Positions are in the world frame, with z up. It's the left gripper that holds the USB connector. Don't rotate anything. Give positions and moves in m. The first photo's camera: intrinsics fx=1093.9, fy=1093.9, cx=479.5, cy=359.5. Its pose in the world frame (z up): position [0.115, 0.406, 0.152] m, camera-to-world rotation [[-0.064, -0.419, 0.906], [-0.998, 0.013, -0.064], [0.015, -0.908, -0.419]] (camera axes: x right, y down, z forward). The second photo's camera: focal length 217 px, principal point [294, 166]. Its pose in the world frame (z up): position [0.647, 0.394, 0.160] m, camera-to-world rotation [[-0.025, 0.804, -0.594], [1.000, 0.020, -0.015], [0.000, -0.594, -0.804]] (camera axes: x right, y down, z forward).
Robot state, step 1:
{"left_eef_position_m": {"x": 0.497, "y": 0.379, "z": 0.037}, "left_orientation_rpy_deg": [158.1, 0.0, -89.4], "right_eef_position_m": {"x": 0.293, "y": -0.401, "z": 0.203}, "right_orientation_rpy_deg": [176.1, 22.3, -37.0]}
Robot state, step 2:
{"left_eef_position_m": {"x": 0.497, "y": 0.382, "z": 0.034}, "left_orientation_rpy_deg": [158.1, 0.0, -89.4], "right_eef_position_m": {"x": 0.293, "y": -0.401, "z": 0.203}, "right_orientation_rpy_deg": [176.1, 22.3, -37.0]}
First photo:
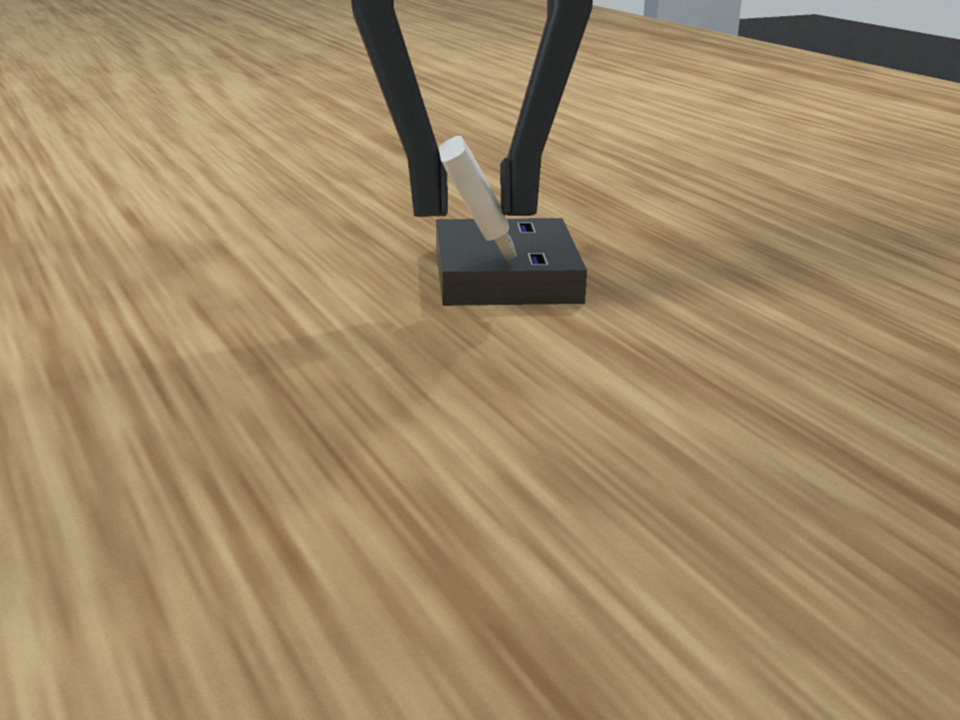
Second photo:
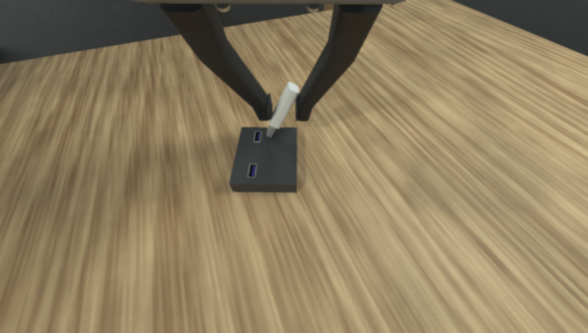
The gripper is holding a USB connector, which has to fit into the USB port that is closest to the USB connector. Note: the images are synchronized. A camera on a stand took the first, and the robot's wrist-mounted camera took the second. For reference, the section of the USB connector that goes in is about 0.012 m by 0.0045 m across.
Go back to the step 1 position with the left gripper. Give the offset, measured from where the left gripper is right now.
{"x": 0.000, "y": -0.003, "z": 0.003}
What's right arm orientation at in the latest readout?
[176.1, 22.3, -37.0]
